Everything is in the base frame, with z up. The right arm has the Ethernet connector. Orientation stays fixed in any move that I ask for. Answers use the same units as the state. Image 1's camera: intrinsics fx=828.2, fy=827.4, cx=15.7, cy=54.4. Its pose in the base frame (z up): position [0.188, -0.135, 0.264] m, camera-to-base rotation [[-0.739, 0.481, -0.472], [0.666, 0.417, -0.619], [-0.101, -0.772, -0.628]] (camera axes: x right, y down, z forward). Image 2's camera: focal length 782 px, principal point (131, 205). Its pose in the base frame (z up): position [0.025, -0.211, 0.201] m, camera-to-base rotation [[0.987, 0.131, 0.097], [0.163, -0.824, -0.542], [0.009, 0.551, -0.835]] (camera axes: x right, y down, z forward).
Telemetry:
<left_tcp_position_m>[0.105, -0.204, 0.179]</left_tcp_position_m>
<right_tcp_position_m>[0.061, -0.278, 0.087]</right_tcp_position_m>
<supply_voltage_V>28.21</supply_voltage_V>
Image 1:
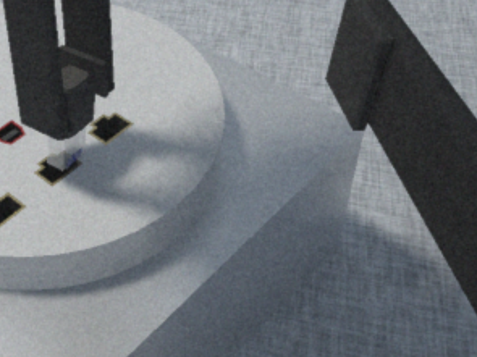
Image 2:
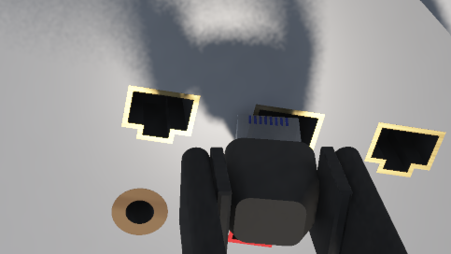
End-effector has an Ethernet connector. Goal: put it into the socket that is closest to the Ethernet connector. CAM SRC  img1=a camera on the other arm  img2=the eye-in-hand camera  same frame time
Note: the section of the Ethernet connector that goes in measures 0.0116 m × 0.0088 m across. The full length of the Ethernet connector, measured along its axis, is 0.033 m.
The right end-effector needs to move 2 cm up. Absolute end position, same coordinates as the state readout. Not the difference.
[0.061, -0.278, 0.107]
